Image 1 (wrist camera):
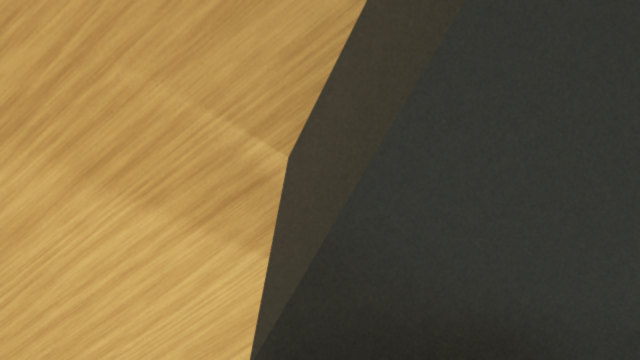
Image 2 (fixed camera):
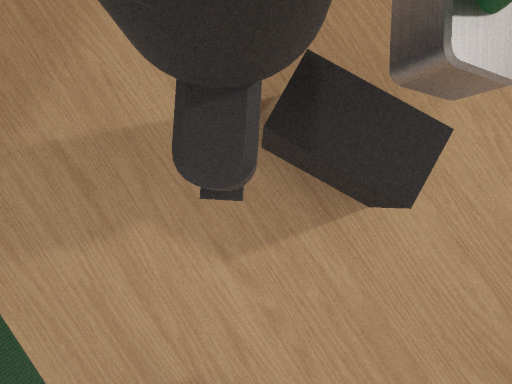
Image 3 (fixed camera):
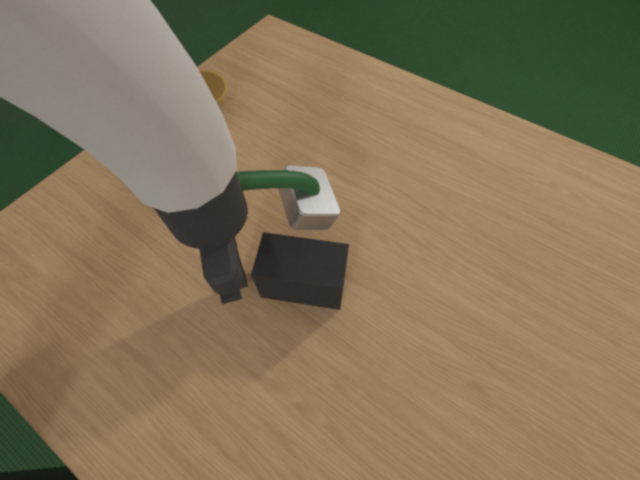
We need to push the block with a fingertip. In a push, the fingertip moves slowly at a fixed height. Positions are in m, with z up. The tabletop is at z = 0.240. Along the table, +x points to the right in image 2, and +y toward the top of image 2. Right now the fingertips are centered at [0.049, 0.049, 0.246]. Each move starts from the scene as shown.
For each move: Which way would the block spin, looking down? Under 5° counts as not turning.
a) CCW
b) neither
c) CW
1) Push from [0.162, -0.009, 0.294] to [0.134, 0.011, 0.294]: b
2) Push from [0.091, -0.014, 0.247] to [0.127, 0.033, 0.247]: a
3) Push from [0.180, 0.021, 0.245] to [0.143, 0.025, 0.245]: b
